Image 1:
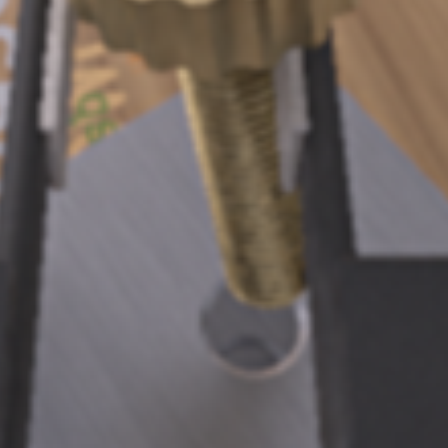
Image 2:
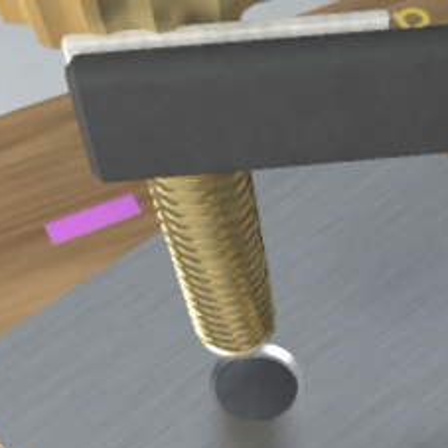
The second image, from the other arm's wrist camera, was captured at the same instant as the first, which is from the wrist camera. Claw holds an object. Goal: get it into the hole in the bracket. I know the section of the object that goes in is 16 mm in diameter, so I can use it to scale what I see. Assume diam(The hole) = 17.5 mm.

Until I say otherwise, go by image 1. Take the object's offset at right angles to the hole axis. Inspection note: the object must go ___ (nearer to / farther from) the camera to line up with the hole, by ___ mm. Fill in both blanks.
Nearer to, 3 mm
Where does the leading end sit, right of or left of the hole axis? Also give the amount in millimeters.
2 mm right
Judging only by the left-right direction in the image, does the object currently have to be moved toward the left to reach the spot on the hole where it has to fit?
Yes
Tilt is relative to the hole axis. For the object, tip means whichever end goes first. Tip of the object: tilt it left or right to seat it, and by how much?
Left by 6°
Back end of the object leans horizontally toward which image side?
Left
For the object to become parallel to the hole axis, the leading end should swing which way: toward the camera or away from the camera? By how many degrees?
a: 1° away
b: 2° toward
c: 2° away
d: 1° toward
c
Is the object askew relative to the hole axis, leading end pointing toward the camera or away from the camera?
Toward
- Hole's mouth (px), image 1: [253, 321]
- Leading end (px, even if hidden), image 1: [269, 267]
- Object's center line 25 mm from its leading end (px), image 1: [256, 191]
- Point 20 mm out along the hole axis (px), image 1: [255, 273]
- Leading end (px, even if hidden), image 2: [236, 322]
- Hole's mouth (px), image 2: [256, 383]
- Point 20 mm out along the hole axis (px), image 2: [248, 321]
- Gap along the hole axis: 17 mm
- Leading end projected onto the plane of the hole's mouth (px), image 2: [243, 374]
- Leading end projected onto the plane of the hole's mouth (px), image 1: [266, 308]
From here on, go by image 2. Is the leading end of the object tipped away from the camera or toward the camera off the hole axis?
Away
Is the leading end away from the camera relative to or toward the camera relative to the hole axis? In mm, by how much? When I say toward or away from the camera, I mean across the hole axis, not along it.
3 mm away
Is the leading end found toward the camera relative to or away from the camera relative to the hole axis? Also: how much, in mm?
3 mm away
